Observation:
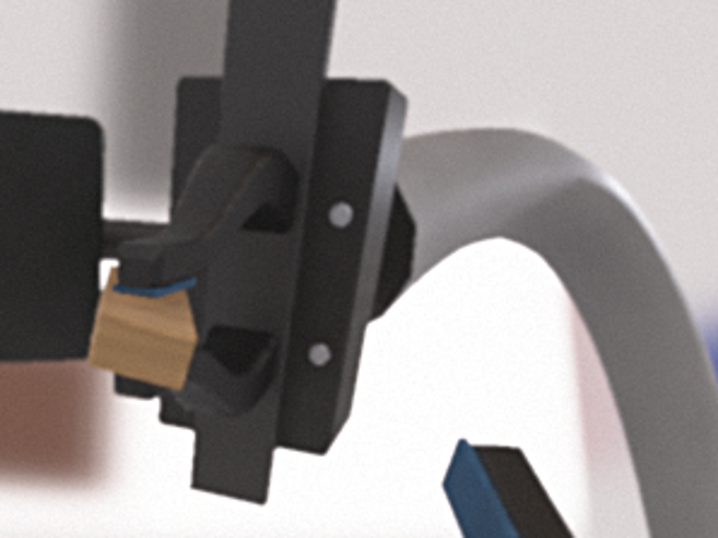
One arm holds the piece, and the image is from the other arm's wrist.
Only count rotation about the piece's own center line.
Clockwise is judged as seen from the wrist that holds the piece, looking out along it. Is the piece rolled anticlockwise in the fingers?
Yes
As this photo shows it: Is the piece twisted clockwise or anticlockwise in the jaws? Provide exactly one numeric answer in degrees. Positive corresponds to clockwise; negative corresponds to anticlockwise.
13
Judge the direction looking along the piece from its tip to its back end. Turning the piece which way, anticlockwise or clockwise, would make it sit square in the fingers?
Anticlockwise
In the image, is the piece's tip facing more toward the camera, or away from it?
Toward
